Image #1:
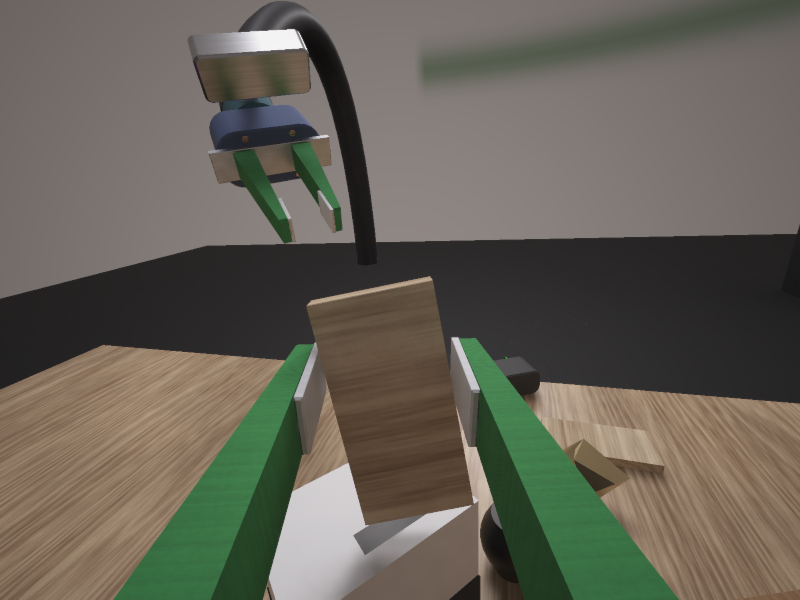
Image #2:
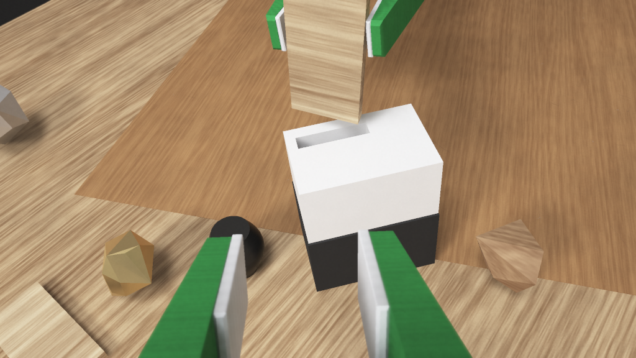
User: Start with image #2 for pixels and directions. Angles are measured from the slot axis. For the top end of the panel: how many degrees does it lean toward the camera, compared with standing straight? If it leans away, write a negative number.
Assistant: +8°

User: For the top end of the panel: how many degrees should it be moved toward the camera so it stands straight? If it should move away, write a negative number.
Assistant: -8°

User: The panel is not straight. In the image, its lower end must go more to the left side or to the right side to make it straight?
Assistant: right

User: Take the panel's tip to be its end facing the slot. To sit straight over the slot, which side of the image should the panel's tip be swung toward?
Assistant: Right

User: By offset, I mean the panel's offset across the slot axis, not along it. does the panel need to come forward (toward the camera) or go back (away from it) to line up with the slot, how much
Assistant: forward, 7.1 mm

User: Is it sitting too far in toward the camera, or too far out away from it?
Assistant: Too far out away from it

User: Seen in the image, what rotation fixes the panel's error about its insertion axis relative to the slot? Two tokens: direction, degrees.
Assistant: anticlockwise 32

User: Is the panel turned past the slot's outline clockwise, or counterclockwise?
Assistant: clockwise

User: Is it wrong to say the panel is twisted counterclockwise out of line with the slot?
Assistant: Yes

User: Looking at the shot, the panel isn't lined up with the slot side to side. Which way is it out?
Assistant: Left

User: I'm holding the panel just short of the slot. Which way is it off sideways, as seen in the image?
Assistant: Left.
